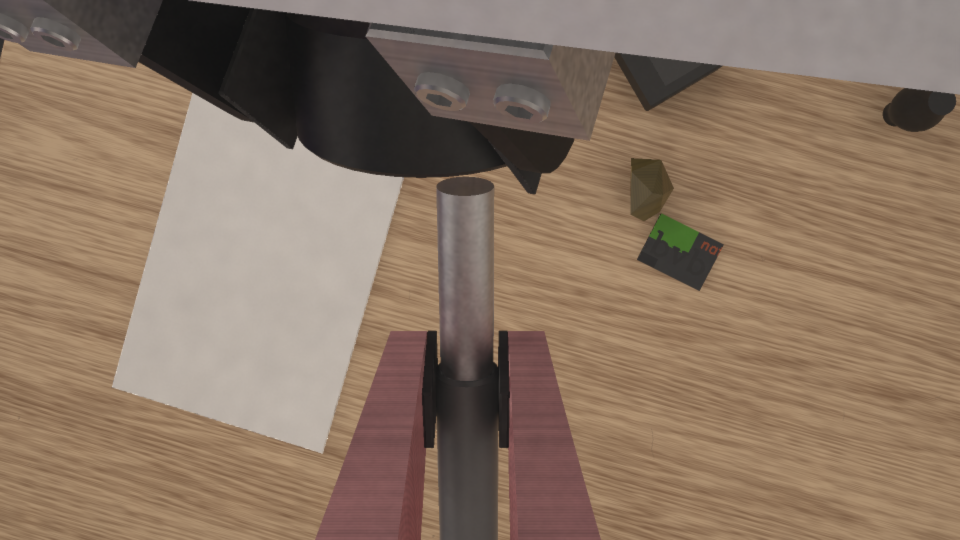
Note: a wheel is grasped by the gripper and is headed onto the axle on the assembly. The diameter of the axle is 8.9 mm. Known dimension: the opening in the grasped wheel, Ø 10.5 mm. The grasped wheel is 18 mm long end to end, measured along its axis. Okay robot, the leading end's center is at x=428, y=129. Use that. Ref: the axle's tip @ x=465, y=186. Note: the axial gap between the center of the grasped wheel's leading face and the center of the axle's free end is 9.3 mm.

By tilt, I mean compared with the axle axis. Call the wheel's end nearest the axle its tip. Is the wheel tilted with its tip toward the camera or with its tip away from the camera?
It's tilted 4.2° with its tip away from the camera.
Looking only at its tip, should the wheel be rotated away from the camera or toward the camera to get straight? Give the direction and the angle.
Toward the camera, 4.2°
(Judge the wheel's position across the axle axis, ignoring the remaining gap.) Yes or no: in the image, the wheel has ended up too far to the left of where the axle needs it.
Yes
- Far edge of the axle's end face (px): x=464, y=176
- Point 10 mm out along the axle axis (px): x=464, y=122
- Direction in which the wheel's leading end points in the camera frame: [0.00, 0.88, 0.48]
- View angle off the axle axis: 70.6 degrees
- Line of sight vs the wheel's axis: 69.9 degrees
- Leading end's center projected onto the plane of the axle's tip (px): x=430, y=188
